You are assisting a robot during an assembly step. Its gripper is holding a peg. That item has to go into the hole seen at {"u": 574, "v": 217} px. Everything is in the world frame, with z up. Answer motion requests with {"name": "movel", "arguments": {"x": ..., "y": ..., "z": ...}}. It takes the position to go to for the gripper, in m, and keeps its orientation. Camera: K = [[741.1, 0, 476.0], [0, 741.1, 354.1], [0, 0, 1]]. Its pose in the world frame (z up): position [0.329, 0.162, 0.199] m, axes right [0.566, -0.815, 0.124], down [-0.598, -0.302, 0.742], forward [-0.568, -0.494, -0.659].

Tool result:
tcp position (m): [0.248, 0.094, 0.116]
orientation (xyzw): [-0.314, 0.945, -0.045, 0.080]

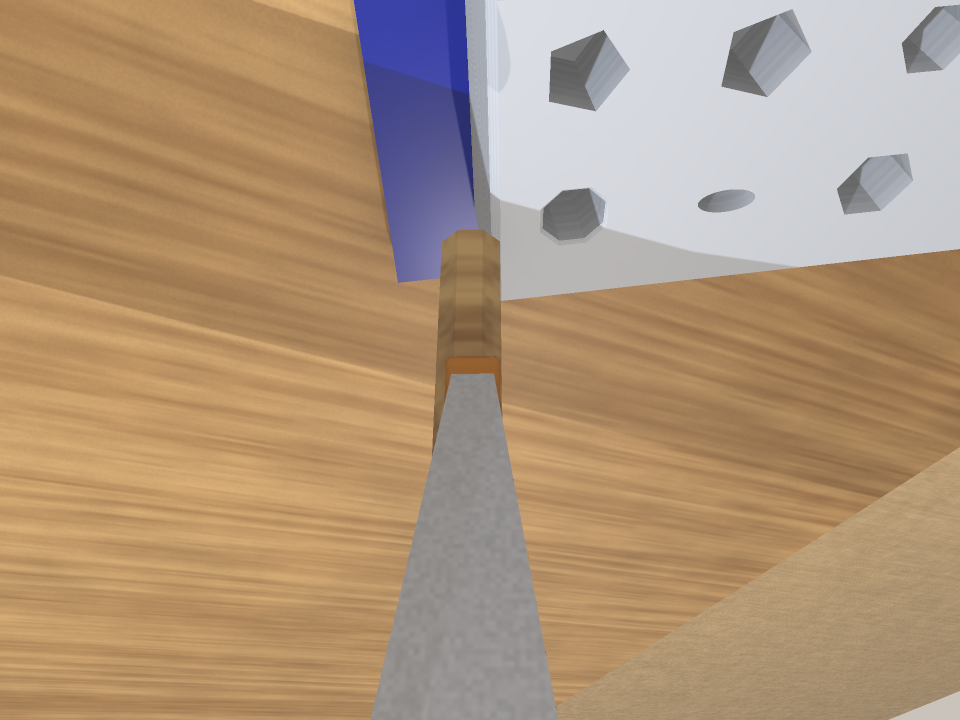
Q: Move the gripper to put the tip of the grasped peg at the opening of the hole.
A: {"name": "movel", "arguments": {"x": 0.263, "y": 0.076, "z": 0.110}}

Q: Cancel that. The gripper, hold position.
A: {"name": "movel", "arguments": {"x": 0.248, "y": 0.094, "z": 0.116}}
